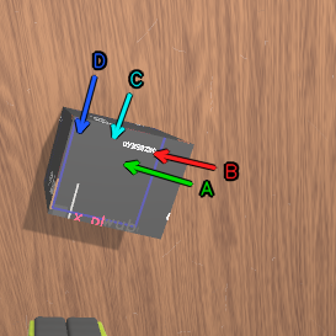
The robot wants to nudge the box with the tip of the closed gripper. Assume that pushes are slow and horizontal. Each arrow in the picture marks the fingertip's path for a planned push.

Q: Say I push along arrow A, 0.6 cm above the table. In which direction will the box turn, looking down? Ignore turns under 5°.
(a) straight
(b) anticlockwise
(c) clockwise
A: a
